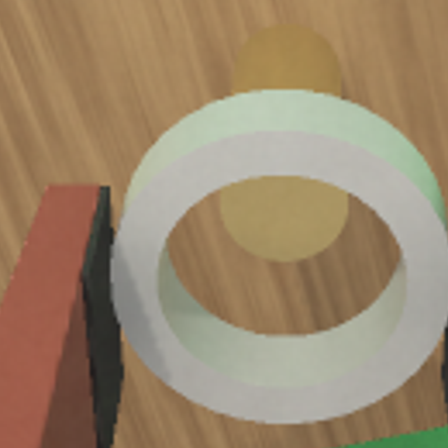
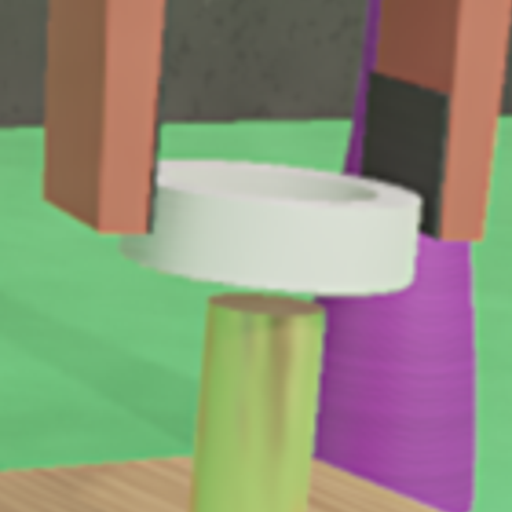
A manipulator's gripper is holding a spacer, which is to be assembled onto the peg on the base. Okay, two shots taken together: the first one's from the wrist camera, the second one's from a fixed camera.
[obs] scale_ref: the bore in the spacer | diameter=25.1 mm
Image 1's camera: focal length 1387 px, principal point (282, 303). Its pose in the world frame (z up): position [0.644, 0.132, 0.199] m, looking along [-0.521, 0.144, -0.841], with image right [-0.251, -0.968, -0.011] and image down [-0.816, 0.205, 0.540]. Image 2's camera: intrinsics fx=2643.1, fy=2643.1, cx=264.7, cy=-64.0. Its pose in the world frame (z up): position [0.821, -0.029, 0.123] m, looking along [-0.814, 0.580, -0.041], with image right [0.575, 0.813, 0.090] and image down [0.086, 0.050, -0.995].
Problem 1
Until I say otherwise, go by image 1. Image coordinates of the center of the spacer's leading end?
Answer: (284, 238)
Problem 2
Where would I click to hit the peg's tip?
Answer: (284, 206)
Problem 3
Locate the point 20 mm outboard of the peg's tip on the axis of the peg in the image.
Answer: (282, 307)
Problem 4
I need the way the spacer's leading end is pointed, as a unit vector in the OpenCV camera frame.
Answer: [0.03, -0.54, 0.84]
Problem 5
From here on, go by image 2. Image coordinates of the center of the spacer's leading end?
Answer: (264, 265)
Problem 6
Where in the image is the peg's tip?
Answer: (265, 304)
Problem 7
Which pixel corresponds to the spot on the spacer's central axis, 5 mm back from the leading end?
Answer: (268, 222)
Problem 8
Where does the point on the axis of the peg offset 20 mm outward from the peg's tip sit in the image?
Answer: (281, 133)
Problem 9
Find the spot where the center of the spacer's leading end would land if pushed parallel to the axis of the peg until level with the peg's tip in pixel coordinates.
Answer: (260, 301)
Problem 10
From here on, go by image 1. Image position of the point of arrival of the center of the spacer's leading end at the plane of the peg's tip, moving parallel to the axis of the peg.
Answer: (284, 218)
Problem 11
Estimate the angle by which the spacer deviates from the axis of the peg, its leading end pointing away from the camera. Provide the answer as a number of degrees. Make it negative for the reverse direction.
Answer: 0
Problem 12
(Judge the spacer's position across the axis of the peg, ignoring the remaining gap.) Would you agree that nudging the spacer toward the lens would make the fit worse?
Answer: No
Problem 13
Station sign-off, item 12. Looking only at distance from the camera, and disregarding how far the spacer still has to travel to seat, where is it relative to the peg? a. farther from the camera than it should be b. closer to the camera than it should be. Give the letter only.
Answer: a
